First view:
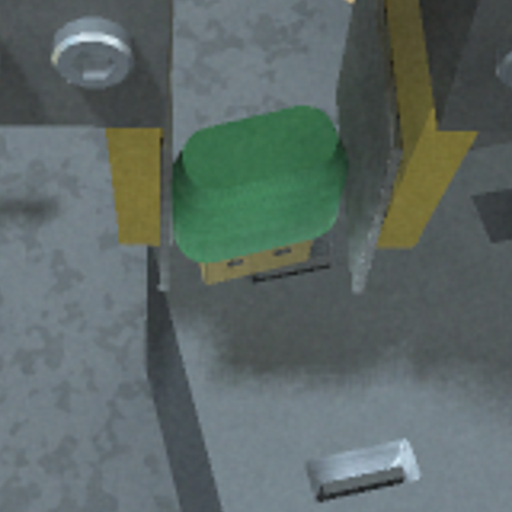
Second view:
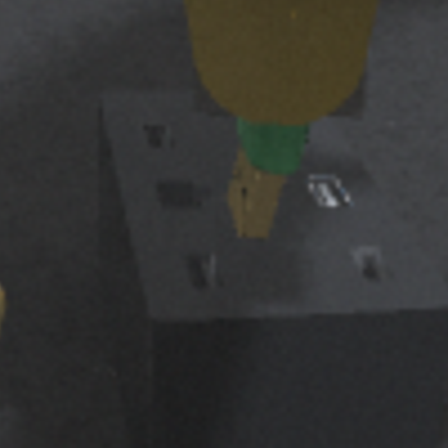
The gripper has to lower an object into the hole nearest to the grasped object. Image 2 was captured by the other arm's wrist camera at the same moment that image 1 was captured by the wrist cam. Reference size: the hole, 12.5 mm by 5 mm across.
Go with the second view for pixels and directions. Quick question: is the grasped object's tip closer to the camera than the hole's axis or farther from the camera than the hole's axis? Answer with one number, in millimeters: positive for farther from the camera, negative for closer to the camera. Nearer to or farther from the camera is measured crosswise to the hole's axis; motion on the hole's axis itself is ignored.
-6.5
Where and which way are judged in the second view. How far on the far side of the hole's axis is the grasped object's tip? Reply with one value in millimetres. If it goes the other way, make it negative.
-6.5
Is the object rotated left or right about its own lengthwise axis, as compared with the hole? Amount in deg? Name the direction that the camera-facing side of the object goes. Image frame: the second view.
0°
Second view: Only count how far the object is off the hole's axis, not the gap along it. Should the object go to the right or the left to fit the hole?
It should go to the left.
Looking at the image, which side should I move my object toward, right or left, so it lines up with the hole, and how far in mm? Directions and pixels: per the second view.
Left, 6.4 mm
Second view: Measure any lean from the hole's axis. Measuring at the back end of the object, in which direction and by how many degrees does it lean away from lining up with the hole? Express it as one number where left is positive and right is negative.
-11°
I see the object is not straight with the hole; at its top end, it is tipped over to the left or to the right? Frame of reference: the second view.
It is tipped to the right.
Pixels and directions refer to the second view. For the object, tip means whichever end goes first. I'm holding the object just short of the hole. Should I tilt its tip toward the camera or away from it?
Toward the camera.
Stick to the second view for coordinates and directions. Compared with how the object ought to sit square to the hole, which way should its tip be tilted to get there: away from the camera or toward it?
Toward it
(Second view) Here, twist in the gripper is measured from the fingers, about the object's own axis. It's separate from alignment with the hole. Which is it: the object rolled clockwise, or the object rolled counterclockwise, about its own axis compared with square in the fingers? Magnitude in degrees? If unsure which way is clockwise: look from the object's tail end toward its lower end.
14° counterclockwise
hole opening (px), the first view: x=292, y=257
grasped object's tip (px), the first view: x=252, y=254
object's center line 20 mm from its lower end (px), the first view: x=256, y=190
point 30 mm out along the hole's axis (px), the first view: x=323, y=114
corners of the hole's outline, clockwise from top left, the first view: x=238, y=249, x=334, y=230, x=346, y=264, x=248, y=284
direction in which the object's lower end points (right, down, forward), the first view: [0.05, 0.34, 0.94]
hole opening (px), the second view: x=203, y=270
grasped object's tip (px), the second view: x=246, y=218
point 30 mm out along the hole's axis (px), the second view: x=210, y=92
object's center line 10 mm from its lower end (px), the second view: x=262, y=161
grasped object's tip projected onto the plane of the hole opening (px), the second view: x=242, y=290
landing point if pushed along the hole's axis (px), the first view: x=244, y=304
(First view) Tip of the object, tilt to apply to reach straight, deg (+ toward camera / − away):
12°
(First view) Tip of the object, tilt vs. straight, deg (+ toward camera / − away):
-12°
